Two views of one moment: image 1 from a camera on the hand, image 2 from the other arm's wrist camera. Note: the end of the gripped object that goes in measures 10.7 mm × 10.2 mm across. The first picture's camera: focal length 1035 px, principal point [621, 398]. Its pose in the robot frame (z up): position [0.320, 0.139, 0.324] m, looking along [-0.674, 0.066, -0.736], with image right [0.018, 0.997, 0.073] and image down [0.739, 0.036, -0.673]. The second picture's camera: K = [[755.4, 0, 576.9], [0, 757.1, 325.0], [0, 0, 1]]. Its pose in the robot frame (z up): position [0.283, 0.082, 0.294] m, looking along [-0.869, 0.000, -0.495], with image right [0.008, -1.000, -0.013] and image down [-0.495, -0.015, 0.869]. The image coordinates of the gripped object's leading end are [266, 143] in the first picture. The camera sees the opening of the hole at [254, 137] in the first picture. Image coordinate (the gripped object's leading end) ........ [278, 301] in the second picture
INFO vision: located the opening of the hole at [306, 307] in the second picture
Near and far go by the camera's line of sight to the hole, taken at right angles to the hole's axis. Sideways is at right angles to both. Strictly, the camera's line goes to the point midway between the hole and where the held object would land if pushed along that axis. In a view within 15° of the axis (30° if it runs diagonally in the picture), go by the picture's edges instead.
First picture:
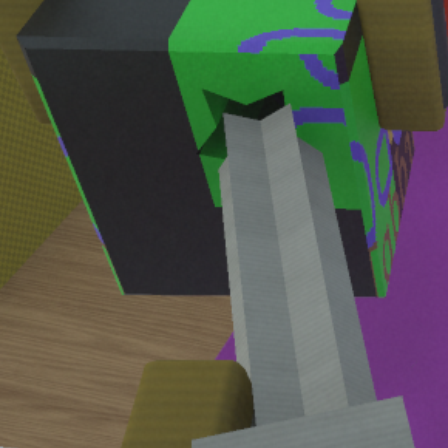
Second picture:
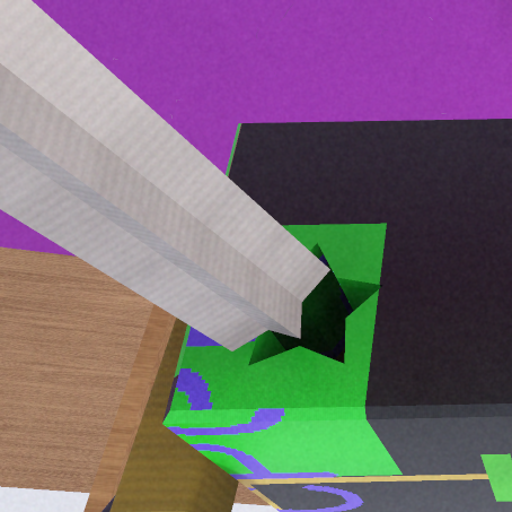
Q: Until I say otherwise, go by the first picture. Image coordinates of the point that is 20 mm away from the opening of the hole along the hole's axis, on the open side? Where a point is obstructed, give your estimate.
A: [207, 255]
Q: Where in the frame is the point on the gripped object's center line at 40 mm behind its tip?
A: [307, 409]
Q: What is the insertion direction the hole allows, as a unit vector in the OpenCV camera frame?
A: [-0.03, -0.72, 0.69]
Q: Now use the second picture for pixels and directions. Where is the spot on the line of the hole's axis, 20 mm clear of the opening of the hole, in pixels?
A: [211, 157]
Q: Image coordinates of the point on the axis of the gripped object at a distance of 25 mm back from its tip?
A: [16, 103]
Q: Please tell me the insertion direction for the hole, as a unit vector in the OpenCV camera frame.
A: [0.00, 0.48, 0.88]
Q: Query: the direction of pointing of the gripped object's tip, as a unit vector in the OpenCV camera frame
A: [0.28, 0.44, 0.85]
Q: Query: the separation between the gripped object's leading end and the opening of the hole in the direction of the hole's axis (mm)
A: 1.9 mm
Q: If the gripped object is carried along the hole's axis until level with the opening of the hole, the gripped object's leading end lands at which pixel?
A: [285, 312]
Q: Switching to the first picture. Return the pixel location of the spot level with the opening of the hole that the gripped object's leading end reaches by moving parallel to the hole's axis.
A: [270, 133]
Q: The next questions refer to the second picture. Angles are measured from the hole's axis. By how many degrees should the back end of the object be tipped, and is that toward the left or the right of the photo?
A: 13.7°, toward the right.
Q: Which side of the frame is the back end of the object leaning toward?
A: Left
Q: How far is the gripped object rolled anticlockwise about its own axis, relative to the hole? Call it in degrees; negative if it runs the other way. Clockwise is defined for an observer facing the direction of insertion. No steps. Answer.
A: 1.2
